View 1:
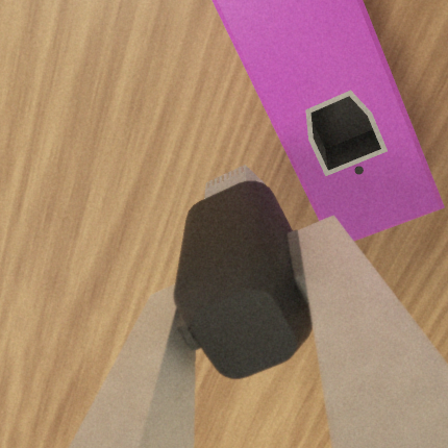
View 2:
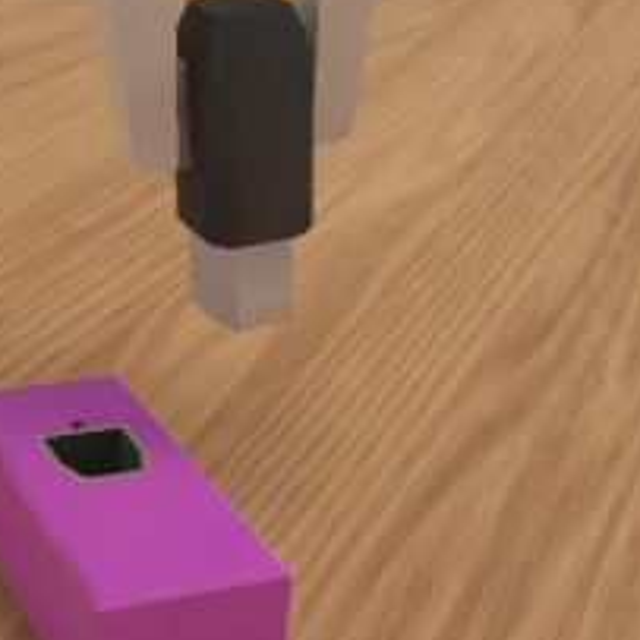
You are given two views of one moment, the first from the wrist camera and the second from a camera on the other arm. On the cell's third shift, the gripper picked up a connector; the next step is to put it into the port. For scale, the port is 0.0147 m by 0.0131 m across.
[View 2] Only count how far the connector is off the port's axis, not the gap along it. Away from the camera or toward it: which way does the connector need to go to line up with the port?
toward

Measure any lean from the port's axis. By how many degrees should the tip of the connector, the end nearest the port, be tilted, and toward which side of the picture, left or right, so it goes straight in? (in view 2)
5° to the left

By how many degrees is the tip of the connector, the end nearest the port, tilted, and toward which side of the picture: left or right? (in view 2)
5° to the right

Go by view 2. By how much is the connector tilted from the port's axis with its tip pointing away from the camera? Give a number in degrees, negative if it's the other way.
2

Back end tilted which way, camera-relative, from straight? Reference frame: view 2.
Toward the camera.

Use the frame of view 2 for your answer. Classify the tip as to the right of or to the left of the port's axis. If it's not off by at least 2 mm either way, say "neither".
Right

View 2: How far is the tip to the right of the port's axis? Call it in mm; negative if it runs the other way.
21.9
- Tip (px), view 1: [240, 201]
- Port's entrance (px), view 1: [342, 132]
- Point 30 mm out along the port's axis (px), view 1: [354, 187]
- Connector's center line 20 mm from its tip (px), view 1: [242, 247]
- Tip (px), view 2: [247, 310]
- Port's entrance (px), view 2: [97, 453]
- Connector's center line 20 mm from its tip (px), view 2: [243, 184]
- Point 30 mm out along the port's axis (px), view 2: [101, 270]
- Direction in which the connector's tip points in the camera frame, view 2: [0.04, 0.85, 0.52]
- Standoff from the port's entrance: 22.3 mm
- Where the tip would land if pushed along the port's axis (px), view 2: [237, 441]
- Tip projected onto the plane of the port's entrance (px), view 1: [247, 160]

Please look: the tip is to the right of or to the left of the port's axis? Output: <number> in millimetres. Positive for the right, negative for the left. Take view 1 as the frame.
-21.9

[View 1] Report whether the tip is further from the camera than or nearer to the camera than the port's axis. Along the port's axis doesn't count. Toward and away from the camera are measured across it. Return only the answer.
Further
